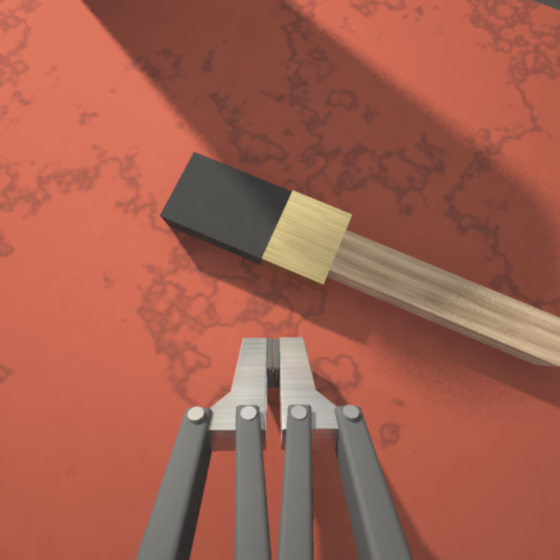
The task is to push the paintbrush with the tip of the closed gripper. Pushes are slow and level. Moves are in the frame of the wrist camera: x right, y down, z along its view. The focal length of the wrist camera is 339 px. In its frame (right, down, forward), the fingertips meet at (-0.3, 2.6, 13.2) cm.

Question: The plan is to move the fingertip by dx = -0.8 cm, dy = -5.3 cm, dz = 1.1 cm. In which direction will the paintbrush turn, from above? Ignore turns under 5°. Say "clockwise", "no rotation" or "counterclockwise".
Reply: clockwise

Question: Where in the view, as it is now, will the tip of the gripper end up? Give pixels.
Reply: (254, 215)

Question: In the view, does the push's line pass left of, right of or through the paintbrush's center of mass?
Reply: Left of it
